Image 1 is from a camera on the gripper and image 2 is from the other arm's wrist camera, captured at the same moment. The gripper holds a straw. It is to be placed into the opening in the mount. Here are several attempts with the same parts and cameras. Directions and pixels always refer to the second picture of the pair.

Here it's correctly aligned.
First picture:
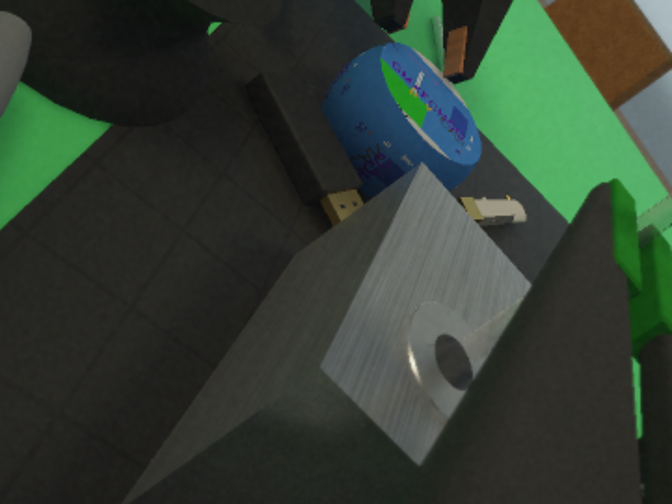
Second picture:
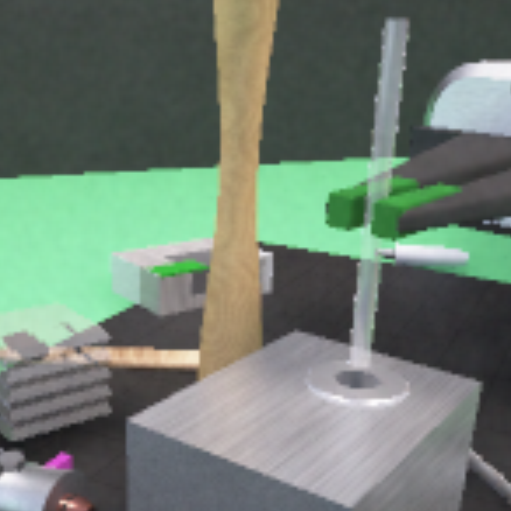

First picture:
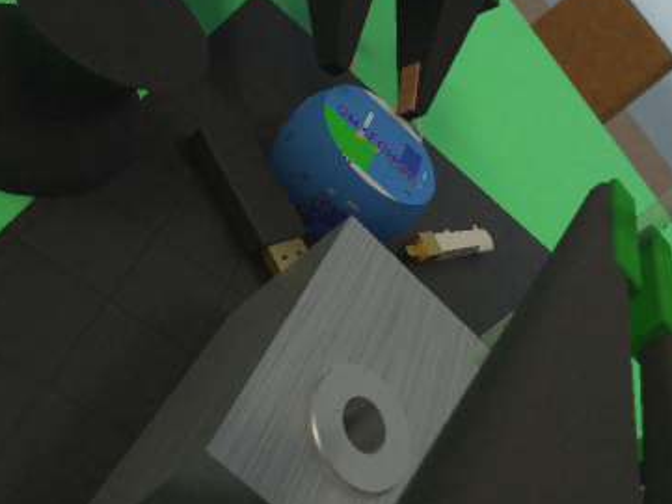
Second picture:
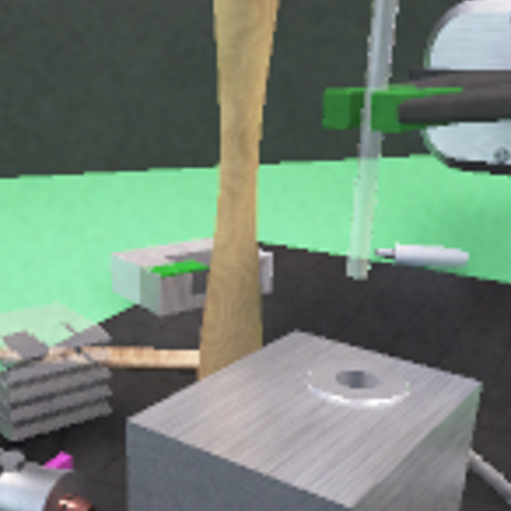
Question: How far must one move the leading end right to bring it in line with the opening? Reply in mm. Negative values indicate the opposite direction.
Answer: 3
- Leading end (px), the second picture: [357, 274]
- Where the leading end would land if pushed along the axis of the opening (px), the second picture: [346, 376]
